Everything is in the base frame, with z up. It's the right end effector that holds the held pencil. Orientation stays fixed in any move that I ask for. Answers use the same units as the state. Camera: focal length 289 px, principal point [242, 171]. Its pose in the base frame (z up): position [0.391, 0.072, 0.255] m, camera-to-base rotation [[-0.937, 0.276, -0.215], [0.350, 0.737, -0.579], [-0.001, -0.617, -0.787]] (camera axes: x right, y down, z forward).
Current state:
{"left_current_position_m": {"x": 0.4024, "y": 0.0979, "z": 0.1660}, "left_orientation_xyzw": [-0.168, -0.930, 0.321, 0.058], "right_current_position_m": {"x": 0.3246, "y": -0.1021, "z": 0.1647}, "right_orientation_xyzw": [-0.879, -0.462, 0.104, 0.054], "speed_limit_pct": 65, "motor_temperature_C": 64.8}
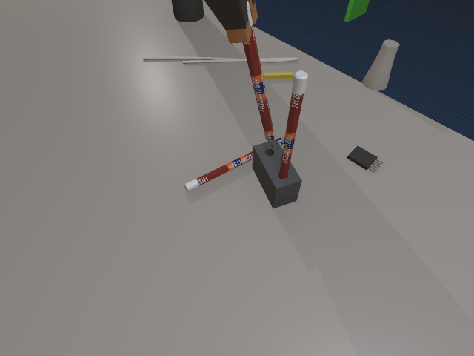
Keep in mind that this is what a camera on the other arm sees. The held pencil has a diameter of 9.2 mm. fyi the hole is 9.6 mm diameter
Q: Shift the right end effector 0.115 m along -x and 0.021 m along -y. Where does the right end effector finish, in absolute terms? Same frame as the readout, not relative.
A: {"x": 0.2096, "y": -0.1231, "z": 0.1647}
